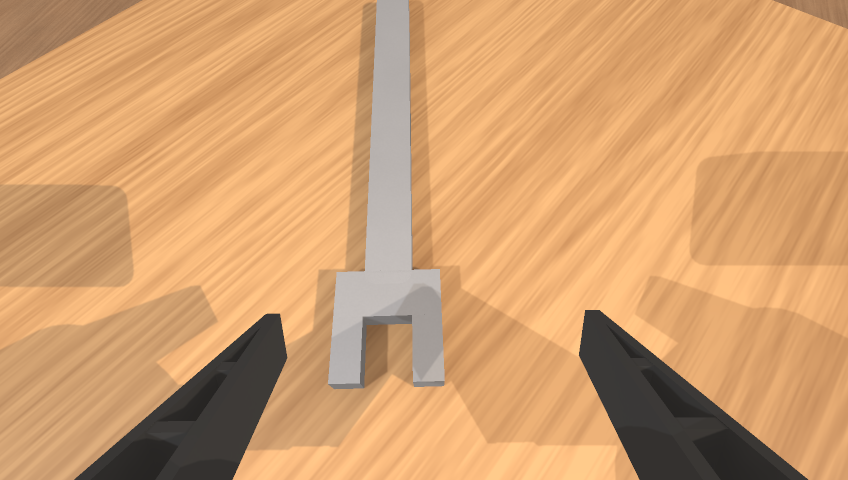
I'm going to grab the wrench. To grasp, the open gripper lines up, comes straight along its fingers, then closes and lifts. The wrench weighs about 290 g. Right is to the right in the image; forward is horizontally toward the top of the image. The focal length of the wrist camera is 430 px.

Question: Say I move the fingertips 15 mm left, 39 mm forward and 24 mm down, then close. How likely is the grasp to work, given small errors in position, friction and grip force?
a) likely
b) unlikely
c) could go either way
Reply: b
